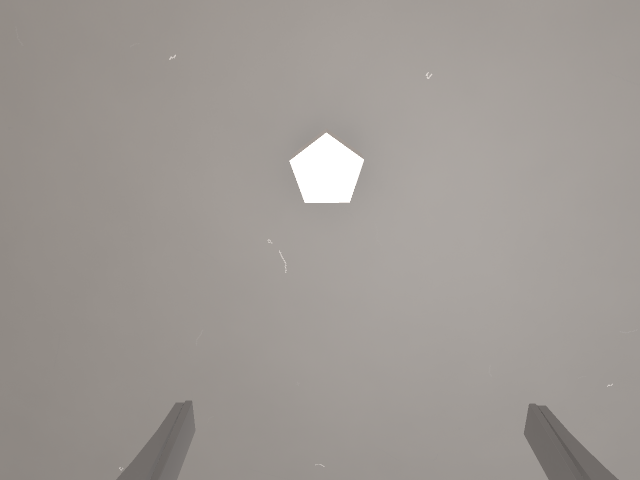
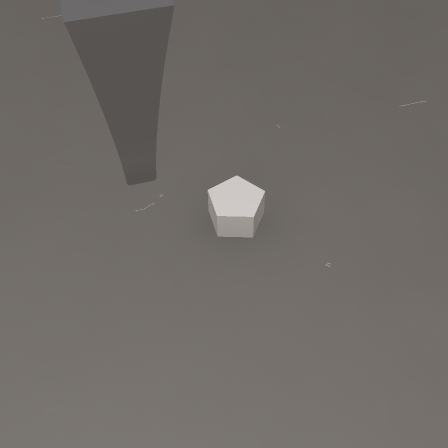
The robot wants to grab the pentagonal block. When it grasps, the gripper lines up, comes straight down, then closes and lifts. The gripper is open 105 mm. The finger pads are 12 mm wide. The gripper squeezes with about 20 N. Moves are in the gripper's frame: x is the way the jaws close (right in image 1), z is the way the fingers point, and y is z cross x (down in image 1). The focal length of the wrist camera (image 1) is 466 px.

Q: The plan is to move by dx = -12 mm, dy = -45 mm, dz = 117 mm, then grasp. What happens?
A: It's held firmly, and lifts cleanly.

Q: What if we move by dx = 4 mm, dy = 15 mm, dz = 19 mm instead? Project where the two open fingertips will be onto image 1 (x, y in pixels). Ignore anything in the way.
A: (223, 413) and (511, 416)

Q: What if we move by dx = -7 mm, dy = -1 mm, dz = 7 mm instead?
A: (179, 399) and (497, 402)

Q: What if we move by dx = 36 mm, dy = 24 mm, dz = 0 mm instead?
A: (307, 474) and (624, 478)
